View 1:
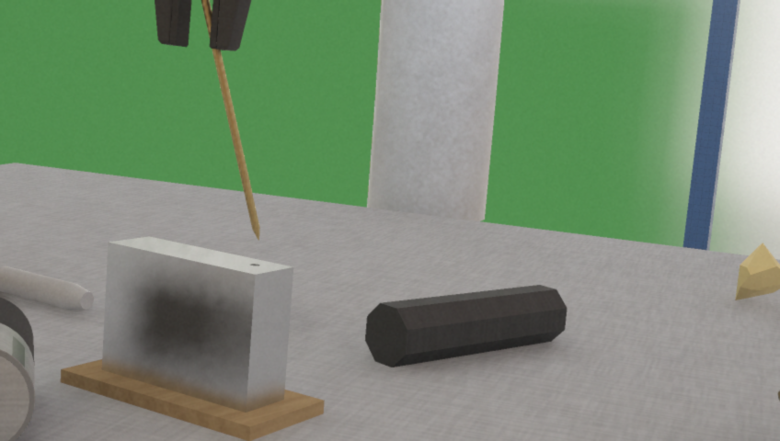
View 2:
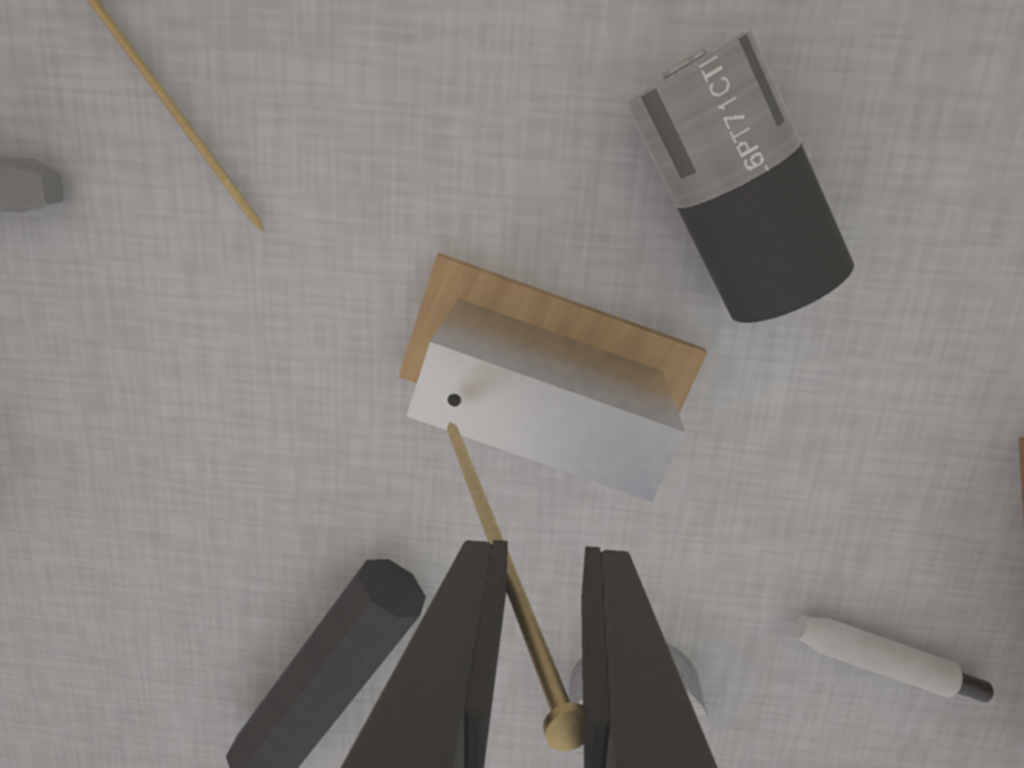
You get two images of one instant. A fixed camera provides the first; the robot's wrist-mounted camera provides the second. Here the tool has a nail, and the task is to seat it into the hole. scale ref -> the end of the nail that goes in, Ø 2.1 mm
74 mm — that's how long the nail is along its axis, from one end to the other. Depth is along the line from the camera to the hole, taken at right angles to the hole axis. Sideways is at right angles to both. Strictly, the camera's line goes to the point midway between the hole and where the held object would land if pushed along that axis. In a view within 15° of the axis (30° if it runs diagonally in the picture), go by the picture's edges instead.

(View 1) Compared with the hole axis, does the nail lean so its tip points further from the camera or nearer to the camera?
Nearer
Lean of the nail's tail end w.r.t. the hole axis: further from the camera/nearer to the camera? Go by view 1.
Further
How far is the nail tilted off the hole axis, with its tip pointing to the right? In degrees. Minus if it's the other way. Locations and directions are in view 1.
16
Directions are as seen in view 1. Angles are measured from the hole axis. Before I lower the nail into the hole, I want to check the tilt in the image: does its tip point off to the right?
Yes
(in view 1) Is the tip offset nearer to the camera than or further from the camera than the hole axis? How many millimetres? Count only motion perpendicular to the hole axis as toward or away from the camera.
Further, 2.0 mm
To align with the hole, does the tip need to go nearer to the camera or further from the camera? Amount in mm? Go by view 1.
Nearer, 2.0 mm
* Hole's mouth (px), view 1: x=254, y=264
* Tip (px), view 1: x=258, y=240
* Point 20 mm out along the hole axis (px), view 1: x=260, y=188
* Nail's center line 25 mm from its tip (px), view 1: x=237, y=145
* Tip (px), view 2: x=449, y=422
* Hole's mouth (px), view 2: x=454, y=400
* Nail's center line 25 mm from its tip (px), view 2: x=473, y=484
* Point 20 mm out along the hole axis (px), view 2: x=436, y=443
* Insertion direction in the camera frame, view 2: [0.08, -0.33, 0.94]
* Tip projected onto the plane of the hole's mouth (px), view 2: x=454, y=410
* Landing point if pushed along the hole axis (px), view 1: x=257, y=263
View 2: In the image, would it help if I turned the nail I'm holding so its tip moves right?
Yes
